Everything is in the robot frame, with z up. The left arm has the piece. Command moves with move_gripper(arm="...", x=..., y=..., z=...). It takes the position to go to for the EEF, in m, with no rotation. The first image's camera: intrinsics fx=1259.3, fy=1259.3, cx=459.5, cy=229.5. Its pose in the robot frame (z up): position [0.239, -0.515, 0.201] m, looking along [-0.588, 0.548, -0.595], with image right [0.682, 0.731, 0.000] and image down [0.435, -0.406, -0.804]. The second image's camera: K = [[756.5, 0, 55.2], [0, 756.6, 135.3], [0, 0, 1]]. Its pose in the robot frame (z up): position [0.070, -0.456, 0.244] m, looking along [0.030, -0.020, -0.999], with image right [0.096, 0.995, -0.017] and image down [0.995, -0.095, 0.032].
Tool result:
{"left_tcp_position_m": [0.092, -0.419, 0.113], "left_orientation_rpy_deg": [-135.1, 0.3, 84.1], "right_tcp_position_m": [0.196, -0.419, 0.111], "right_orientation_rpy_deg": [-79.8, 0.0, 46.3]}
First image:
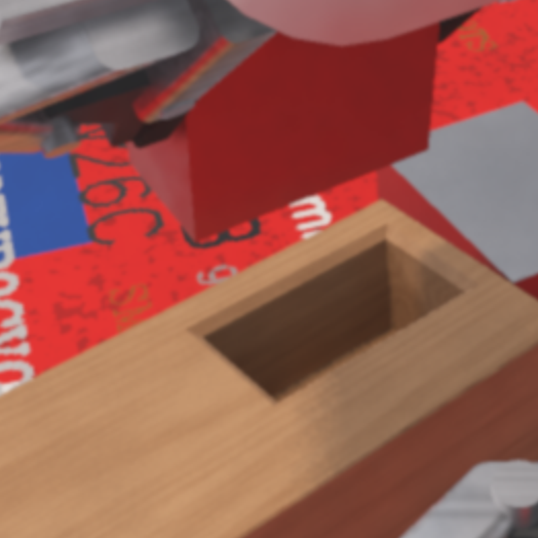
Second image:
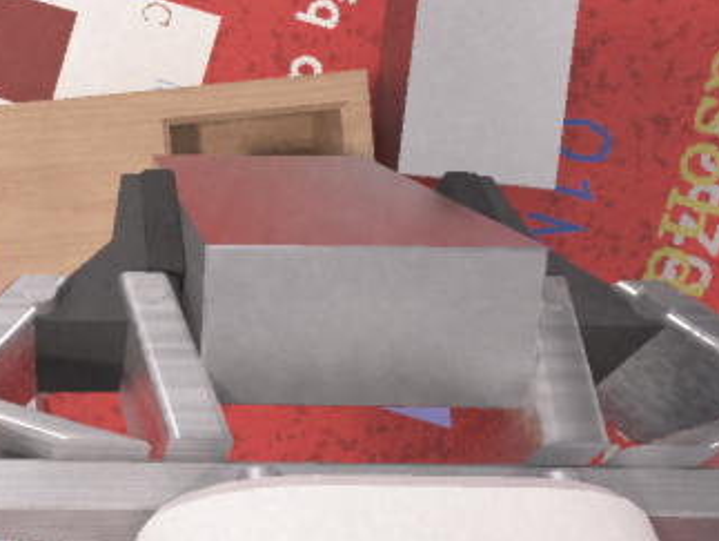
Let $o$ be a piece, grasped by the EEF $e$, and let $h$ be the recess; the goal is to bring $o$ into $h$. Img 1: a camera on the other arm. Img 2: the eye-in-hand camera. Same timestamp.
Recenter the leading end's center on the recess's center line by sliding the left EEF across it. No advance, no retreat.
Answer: move_gripper(arm="left", x=0.087, y=-0.407, z=0.113)
